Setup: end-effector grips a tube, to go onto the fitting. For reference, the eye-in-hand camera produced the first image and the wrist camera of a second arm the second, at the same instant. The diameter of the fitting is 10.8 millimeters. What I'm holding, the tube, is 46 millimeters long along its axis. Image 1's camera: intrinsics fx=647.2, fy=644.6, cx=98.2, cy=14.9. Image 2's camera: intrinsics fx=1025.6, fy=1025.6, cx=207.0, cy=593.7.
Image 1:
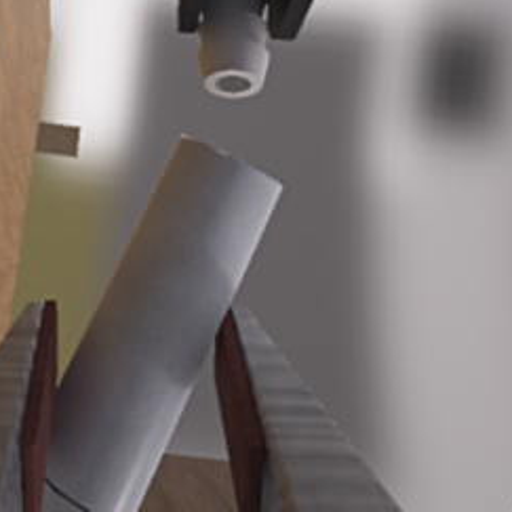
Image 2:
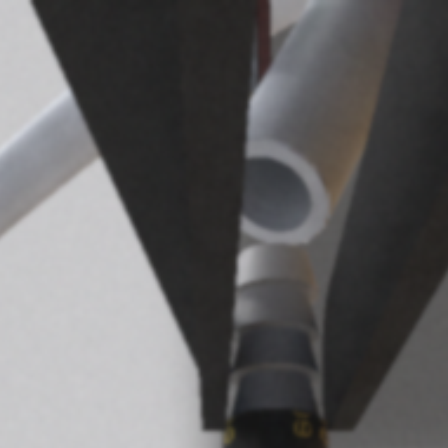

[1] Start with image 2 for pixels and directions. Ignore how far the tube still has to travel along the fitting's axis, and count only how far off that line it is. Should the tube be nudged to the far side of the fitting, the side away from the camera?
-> No
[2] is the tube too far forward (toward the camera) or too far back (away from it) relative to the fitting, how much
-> too far back, 4 mm
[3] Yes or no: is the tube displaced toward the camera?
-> No
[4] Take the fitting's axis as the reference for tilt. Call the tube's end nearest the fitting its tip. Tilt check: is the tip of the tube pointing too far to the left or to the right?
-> left
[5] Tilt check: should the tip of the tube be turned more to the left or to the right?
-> right
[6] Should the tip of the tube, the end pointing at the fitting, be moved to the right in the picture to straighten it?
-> Yes
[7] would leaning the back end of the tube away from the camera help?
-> no
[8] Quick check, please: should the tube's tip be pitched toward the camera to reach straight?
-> No
